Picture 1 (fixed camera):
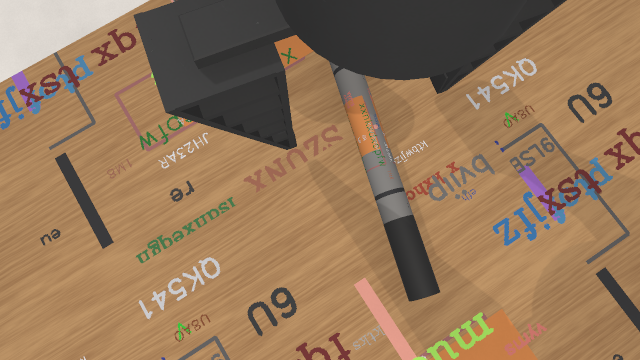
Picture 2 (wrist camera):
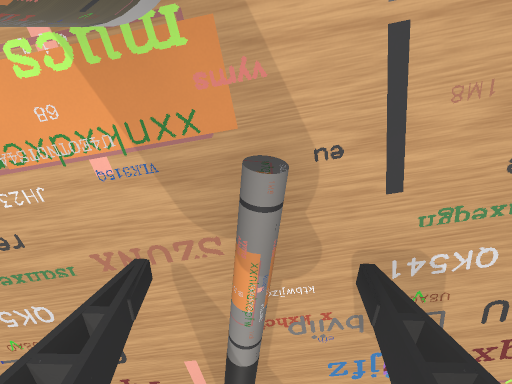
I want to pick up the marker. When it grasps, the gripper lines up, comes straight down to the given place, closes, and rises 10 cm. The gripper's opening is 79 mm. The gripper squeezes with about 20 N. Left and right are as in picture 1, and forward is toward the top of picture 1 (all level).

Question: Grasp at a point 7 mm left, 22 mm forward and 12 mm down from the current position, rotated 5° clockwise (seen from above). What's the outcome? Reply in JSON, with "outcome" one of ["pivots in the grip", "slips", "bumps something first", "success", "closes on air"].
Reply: {"outcome": "success"}
